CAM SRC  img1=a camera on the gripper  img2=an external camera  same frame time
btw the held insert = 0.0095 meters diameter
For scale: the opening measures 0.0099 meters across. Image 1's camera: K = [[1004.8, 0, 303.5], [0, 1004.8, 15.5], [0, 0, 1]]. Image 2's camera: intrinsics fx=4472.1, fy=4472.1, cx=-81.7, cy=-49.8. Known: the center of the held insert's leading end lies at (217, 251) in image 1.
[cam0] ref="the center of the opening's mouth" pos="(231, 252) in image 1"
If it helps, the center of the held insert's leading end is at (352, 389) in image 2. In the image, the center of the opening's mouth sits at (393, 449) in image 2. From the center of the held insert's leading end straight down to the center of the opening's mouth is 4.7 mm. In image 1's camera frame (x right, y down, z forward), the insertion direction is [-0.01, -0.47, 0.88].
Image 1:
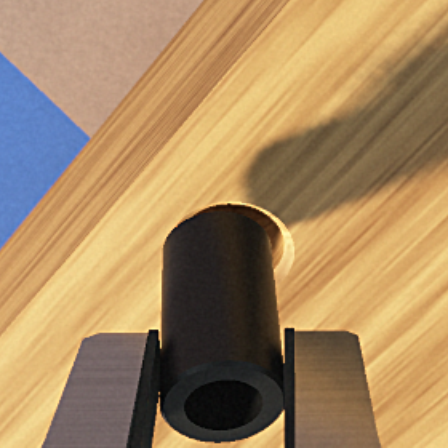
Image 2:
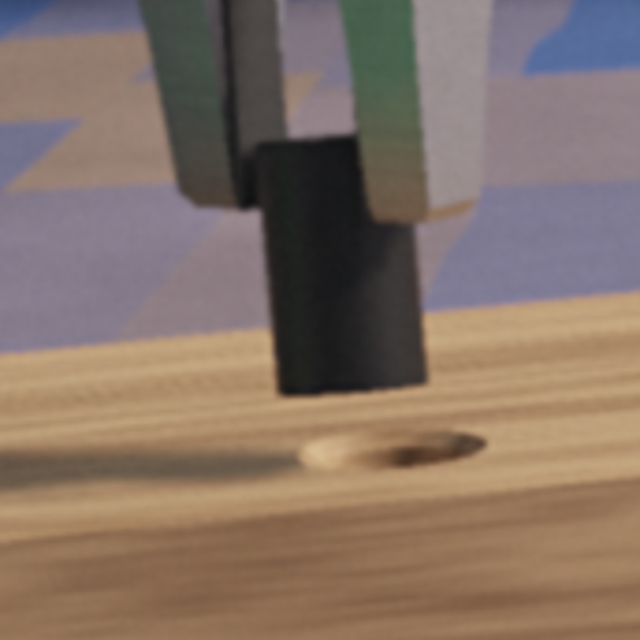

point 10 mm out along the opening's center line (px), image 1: (225, 332)
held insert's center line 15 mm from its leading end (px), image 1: (223, 398)
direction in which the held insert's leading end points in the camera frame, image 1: [-0.10, -0.54, 0.84]
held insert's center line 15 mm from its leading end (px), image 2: (331, 145)
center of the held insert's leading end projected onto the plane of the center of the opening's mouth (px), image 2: (358, 463)
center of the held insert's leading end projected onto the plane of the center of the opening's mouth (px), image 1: (220, 216)

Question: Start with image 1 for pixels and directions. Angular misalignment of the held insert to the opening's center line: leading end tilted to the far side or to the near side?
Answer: near side

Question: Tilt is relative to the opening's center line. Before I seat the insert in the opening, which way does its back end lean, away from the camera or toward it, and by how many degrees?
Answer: Away from the camera, by 4 degrees.

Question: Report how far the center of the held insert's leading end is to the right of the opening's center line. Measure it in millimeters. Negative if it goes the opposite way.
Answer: -1.3

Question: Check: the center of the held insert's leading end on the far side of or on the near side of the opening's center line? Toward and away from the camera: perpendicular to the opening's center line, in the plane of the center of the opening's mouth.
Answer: near side
